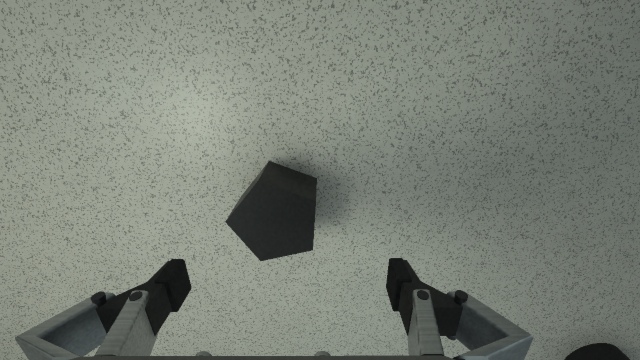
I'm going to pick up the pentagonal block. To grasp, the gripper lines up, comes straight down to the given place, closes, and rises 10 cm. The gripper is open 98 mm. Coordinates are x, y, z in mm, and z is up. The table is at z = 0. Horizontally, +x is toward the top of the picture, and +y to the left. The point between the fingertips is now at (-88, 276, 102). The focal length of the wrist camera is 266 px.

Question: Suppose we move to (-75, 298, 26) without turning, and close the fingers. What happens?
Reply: It's held firmly, and lifts cleanly.

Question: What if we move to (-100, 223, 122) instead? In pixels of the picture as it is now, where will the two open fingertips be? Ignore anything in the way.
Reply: (293, 328) and (518, 328)
